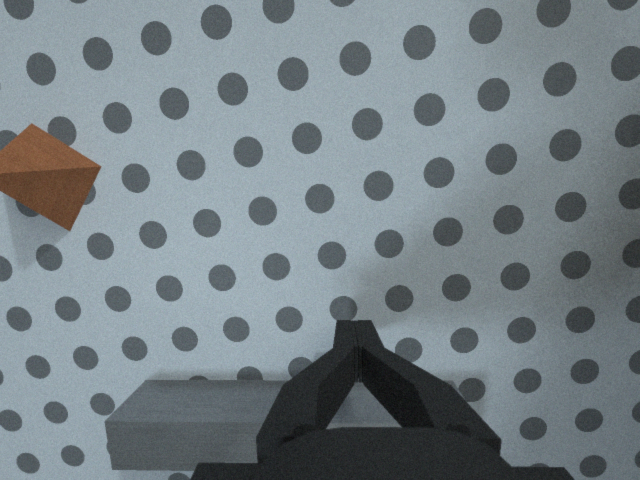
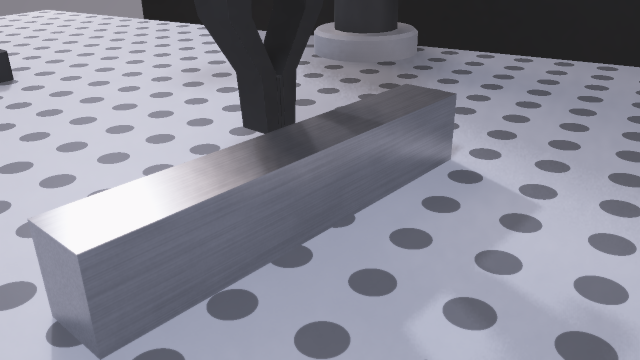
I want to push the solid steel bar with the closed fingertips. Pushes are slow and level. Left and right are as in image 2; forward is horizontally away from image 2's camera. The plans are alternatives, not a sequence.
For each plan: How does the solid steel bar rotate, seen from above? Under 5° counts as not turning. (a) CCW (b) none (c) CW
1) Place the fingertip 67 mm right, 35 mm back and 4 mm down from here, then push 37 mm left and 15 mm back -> a
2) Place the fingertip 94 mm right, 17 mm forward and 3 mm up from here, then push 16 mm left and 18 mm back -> b
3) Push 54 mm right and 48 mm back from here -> c
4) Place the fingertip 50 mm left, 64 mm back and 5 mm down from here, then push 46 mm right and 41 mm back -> a
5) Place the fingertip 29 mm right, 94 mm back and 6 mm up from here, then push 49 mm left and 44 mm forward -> c
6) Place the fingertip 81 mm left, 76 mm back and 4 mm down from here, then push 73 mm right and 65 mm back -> a
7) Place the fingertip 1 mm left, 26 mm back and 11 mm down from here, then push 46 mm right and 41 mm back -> c
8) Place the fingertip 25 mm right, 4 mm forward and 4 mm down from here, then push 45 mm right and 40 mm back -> c
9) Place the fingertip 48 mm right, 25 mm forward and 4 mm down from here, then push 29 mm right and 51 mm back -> c
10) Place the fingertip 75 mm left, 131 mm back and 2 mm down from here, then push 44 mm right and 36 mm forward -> b
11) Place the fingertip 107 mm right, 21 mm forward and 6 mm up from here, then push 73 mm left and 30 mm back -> a
